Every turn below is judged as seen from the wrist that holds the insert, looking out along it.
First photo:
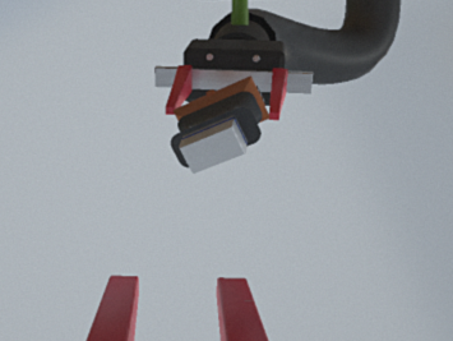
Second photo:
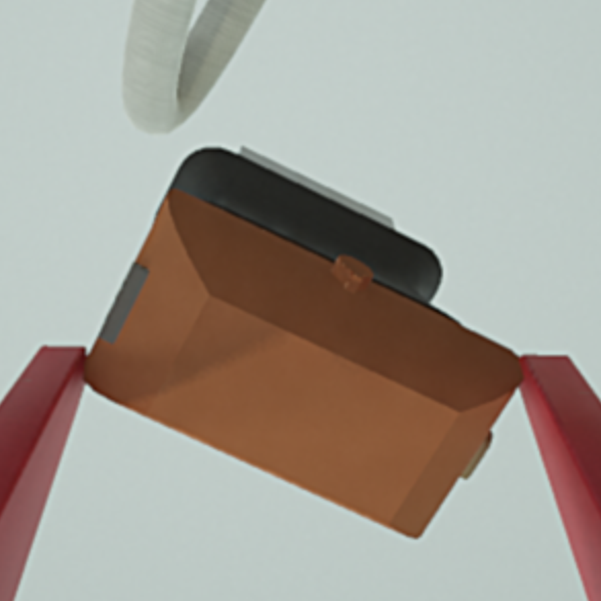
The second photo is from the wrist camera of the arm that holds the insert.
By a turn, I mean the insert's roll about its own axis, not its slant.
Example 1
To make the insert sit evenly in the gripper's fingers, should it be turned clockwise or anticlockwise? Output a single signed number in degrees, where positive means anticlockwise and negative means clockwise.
27
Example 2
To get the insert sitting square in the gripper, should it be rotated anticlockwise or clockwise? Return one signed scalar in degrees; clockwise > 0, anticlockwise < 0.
-27
